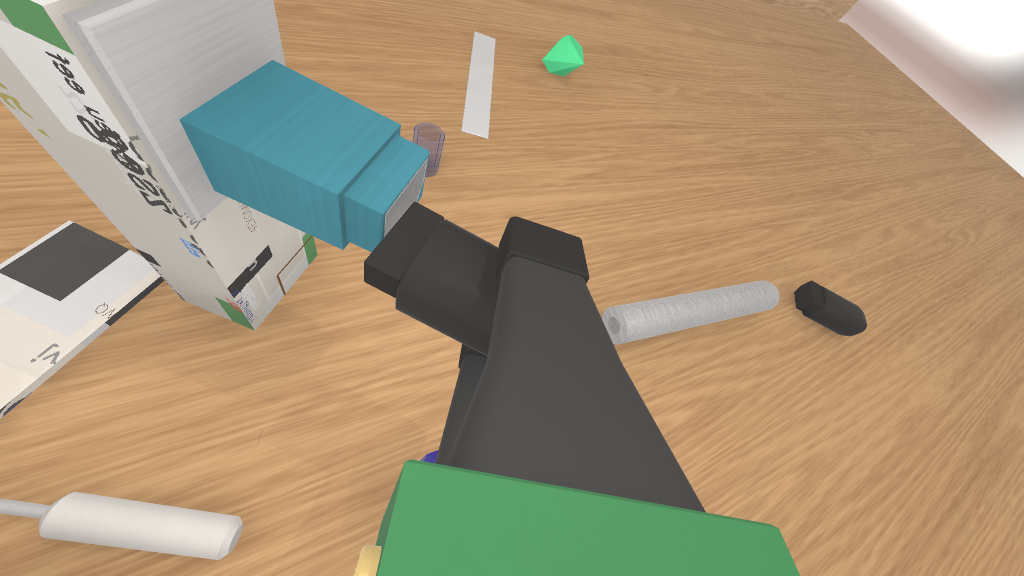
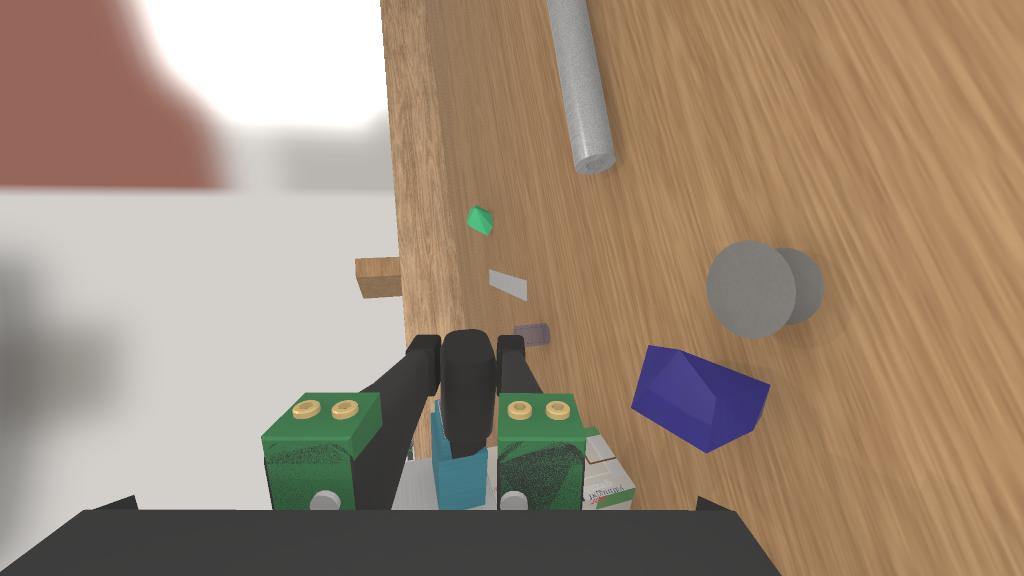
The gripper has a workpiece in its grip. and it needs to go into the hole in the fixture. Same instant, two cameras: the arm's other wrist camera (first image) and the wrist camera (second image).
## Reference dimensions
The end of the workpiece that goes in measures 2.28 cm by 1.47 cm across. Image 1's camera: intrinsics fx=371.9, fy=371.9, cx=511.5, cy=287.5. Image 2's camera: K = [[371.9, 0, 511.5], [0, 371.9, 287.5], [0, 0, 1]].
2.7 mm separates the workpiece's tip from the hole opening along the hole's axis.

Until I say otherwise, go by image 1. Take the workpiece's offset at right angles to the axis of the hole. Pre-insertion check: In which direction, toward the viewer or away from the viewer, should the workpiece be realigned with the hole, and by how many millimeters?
Away from the viewer, 7.9 mm
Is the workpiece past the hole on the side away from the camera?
No
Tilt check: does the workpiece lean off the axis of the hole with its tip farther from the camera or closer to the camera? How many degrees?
farther, 2.0°
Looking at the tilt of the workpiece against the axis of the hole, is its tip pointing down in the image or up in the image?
up
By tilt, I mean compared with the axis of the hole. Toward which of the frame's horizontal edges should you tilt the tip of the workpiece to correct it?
Toward the bottom edge
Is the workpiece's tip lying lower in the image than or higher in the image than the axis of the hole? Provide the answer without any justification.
lower
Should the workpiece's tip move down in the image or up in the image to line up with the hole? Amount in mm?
up, 12.2 mm
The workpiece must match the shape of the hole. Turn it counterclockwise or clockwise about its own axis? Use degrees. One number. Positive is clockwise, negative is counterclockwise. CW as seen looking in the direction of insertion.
-1.0
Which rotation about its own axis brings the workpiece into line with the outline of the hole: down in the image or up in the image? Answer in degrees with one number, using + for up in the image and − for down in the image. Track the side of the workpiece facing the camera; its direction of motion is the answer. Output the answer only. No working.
-1.0
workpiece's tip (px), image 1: [389, 246]
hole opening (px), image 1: [405, 203]
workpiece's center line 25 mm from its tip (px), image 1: [474, 292]
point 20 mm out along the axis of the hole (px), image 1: [471, 235]
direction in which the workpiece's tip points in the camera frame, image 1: [-0.88, -0.47, -0.07]
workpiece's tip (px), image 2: [465, 434]
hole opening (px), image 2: [457, 415]
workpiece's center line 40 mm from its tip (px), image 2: [468, 361]
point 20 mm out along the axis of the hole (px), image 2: [458, 381]
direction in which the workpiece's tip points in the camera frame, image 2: [-0.08, 0.88, 0.47]
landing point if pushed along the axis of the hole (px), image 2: [465, 438]
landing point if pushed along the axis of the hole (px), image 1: [379, 242]
